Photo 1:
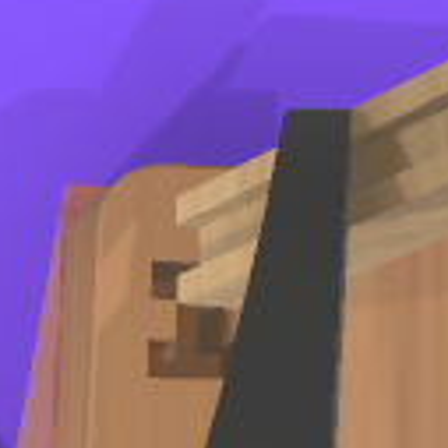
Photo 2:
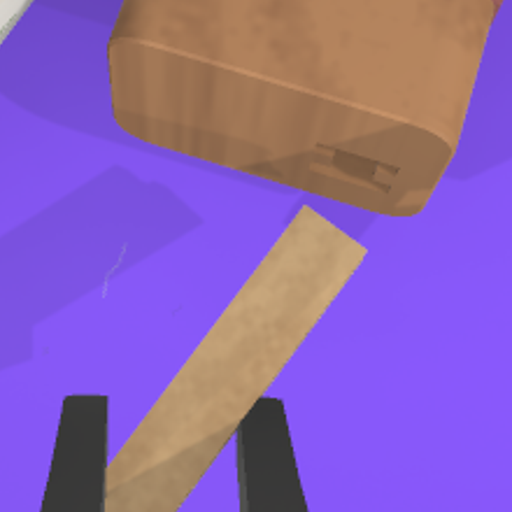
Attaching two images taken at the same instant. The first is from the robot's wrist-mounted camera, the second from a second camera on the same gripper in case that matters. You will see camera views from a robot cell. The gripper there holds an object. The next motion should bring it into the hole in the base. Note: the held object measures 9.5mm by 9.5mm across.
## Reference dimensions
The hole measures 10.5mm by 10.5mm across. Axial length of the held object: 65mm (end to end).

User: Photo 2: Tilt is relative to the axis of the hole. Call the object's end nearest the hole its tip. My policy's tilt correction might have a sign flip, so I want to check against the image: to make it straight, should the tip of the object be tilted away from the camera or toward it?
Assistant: The tip should be tilted away from the camera.
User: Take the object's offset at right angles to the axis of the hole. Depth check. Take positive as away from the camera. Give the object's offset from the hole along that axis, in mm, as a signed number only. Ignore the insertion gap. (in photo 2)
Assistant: +5
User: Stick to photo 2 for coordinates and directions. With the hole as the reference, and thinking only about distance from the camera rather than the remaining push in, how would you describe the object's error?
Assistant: Further from the camera than the target
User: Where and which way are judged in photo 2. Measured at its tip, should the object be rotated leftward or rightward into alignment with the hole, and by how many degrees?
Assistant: Leftward, 20°
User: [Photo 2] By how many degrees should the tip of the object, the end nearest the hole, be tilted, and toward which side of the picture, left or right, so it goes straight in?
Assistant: 20° to the left
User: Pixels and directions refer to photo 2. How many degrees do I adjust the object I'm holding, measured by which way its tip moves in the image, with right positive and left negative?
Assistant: -20°
